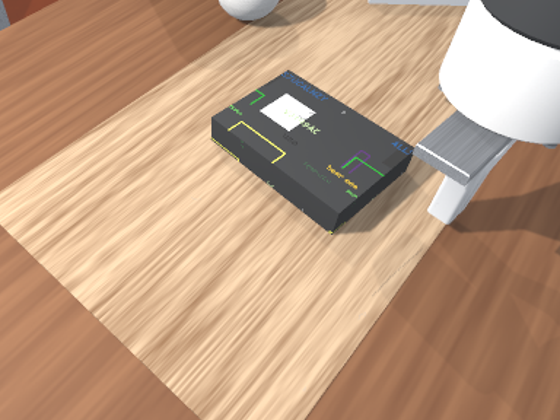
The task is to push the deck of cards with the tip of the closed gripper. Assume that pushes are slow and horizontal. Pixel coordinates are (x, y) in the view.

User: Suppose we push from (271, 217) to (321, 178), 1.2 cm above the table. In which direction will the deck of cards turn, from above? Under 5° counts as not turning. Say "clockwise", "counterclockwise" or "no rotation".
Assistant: counterclockwise
